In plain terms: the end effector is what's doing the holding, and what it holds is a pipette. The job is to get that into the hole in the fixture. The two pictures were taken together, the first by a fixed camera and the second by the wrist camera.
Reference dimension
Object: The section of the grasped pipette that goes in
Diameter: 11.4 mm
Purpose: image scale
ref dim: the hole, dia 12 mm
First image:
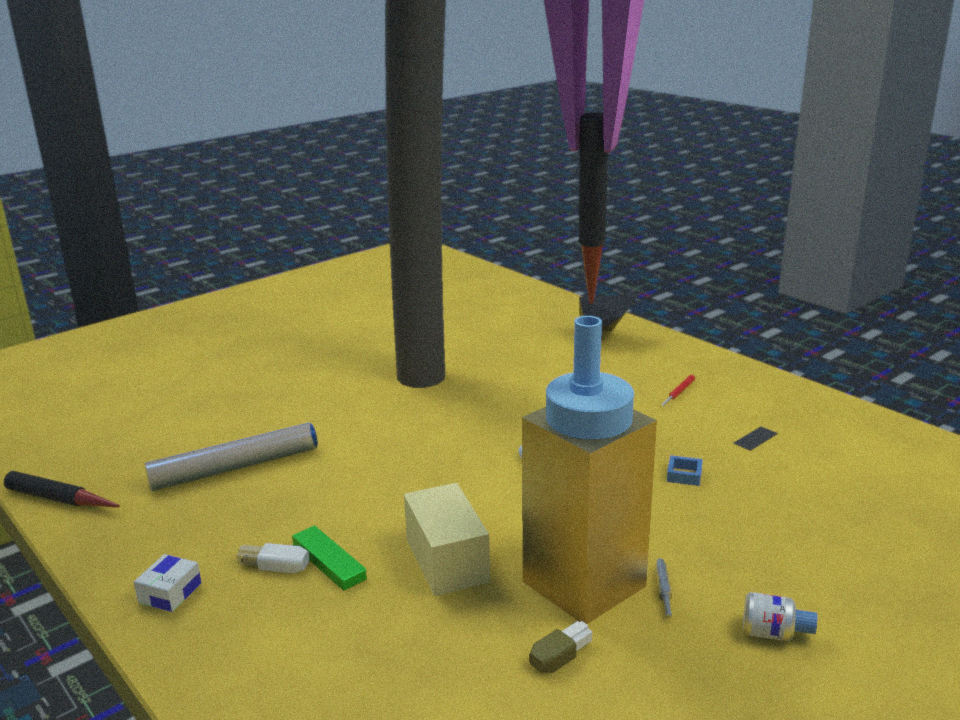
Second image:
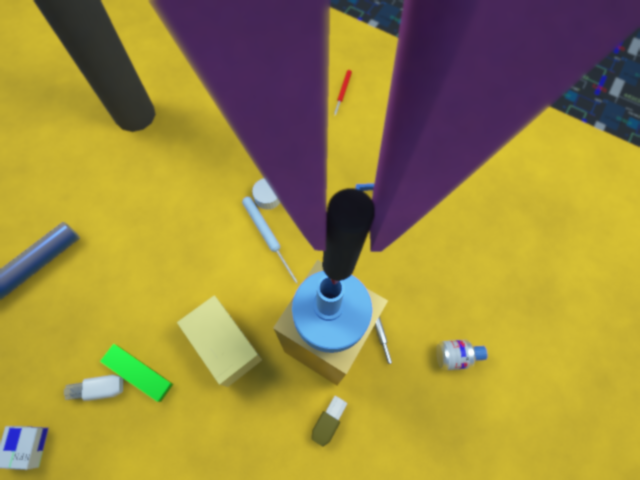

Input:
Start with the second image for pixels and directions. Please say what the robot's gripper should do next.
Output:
Swing the pipette's upper end 4.2° further from the camera, pivoting on its tip. Shift the pipette 1.4 mm to the left. Then push it straight in.
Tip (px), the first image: [591, 302]
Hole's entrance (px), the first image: [588, 321]
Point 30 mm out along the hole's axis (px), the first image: [589, 269]
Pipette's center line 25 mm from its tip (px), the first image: [591, 259]
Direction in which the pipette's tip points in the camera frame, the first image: [0.04, 0.87, 0.49]
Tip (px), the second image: [334, 282]
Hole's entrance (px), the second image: [330, 287]
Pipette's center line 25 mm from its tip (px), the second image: [337, 270]
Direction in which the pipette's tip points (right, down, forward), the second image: [-0.02, 0.30, 0.96]
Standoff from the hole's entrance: 11.1 mm
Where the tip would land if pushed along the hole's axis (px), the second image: [333, 287]
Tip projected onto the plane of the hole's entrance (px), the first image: [590, 321]
